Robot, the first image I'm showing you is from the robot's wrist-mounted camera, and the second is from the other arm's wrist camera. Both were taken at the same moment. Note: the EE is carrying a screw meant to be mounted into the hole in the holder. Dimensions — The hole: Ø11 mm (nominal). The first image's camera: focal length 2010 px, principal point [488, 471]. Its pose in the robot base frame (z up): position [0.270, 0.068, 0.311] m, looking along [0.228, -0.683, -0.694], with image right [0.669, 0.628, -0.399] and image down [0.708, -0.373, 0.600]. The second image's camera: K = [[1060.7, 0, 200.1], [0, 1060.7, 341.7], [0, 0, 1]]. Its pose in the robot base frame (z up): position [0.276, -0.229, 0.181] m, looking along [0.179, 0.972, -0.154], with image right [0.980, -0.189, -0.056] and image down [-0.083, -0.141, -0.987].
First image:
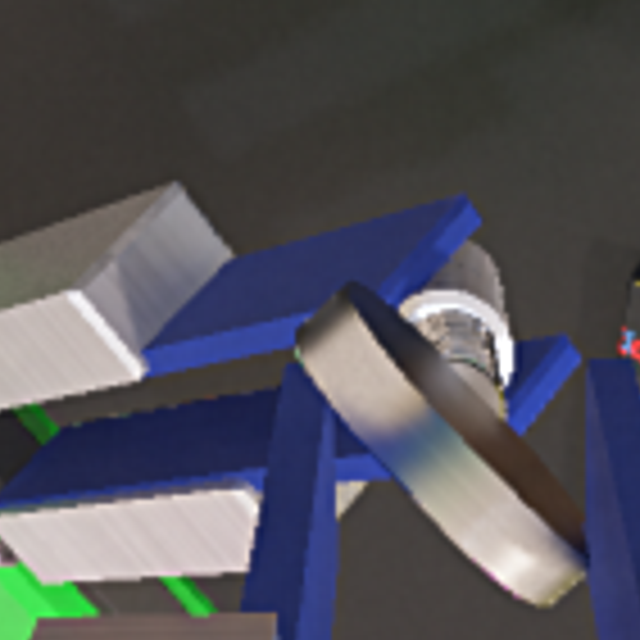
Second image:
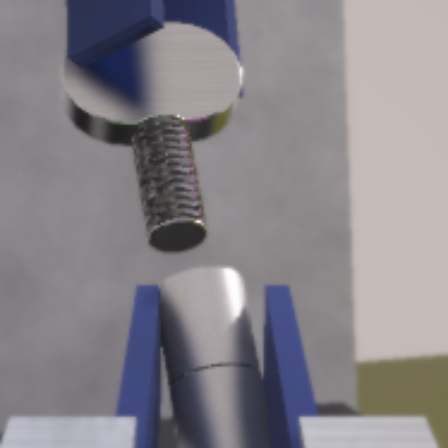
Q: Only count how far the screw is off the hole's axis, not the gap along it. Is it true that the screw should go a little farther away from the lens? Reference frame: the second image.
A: No

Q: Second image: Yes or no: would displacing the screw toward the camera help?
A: Yes
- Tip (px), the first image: [449, 357]
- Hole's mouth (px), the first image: [444, 356]
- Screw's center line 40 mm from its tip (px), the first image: [449, 475]
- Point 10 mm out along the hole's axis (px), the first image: [445, 379]
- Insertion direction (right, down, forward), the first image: [-0.03, -0.28, 0.96]
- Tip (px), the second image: [178, 238]
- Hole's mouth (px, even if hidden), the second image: [198, 289]
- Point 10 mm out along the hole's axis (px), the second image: [189, 234]
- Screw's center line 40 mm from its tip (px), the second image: [143, 42]
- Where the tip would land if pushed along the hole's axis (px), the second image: [188, 296]
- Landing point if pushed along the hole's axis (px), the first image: [448, 334]
